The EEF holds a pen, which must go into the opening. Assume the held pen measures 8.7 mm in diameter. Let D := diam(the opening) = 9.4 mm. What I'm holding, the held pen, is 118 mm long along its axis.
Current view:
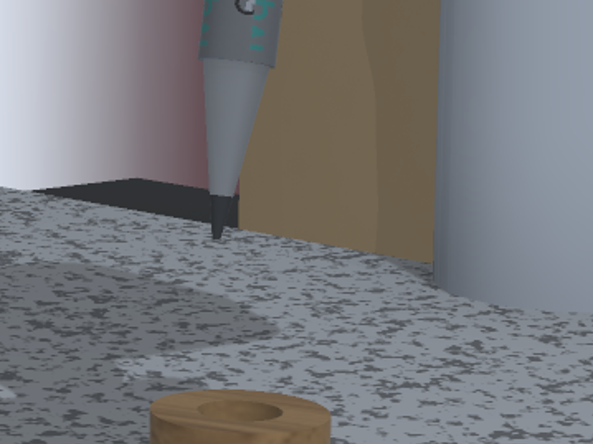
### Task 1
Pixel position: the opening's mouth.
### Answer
[239, 410]
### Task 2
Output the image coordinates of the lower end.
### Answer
[216, 240]
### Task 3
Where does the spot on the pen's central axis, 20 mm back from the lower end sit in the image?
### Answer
[236, 62]
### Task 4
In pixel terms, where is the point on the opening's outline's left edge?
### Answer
[196, 408]
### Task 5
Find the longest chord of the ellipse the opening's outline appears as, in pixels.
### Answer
86 px
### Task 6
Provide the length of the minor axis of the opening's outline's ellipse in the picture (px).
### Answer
21 px
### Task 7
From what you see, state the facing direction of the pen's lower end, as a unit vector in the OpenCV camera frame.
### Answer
[-0.12, 0.99, -0.06]
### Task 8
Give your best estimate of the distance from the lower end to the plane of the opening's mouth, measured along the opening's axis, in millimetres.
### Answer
18.3 mm
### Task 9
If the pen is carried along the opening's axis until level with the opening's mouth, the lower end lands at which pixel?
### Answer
[212, 400]
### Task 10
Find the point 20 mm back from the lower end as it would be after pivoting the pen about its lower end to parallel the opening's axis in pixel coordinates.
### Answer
[220, 61]
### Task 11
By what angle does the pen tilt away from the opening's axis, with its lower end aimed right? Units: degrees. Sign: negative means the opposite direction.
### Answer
-5
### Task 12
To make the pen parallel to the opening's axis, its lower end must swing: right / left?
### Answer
right
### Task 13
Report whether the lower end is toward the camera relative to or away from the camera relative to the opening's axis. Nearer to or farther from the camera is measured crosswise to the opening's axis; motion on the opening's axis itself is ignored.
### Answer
away
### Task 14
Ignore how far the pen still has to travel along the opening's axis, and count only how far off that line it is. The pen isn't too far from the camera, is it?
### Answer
Yes, it is.
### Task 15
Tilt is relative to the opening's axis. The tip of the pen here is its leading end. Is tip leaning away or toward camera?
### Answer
toward
